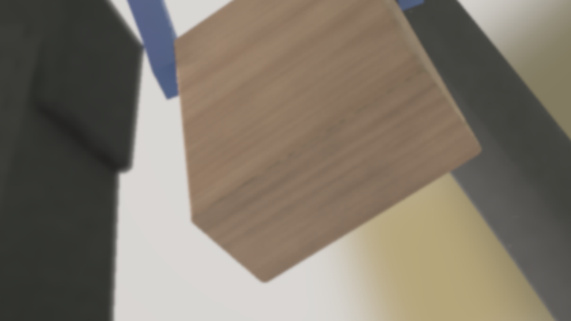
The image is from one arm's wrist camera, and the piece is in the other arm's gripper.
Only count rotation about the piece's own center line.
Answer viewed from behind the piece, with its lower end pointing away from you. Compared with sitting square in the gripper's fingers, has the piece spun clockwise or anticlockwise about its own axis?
clockwise
